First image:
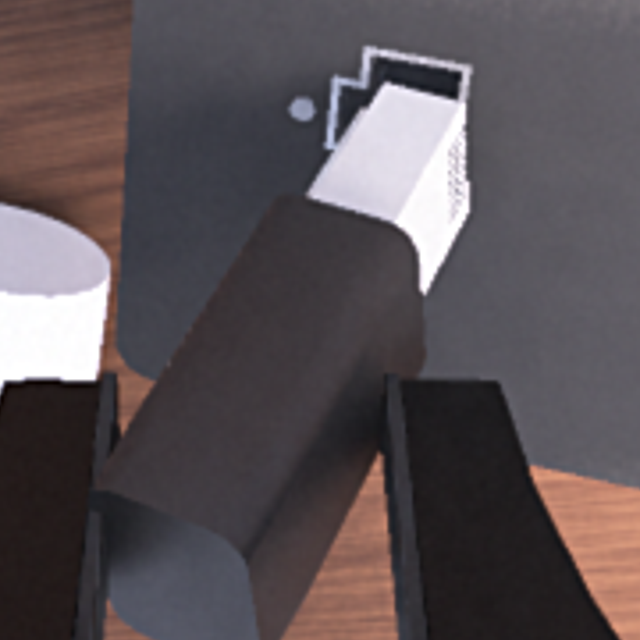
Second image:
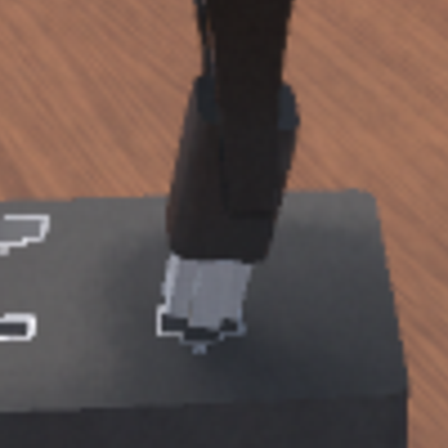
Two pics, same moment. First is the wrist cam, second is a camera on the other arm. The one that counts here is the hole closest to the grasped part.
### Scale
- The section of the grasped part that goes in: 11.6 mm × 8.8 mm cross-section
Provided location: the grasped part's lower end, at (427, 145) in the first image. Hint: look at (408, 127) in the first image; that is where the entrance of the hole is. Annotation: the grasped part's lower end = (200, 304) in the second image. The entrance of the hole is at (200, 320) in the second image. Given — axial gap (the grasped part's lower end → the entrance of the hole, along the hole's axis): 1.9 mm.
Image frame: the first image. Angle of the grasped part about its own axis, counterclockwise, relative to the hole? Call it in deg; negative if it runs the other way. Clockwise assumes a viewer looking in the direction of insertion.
6

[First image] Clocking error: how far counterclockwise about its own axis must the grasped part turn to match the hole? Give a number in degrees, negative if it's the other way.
-6

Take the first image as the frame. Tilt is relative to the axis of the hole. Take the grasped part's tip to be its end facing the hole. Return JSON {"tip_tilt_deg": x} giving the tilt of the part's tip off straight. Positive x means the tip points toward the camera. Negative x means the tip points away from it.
{"tip_tilt_deg": 13}

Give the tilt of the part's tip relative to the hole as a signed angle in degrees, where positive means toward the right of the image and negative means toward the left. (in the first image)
+12°

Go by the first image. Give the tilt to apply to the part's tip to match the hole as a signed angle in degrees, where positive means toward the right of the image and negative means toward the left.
-12°

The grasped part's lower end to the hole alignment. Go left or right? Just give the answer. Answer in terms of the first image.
left

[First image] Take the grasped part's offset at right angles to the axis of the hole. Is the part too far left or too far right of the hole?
right

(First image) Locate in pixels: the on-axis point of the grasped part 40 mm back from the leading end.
(192, 556)

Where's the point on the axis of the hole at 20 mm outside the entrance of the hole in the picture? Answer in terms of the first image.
(368, 280)

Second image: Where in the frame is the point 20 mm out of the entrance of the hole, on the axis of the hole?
(194, 211)

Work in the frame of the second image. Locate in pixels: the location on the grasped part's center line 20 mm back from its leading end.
(221, 213)

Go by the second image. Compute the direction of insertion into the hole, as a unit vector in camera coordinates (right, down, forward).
[-0.02, 0.82, 0.57]

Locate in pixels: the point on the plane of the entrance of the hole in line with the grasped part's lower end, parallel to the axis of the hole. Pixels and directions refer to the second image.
(201, 314)

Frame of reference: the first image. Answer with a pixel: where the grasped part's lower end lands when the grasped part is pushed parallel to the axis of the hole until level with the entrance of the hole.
(430, 132)

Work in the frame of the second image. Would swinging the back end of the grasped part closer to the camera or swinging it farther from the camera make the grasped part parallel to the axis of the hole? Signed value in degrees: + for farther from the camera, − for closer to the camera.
14

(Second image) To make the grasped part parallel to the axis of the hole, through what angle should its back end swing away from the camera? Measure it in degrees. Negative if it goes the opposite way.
14
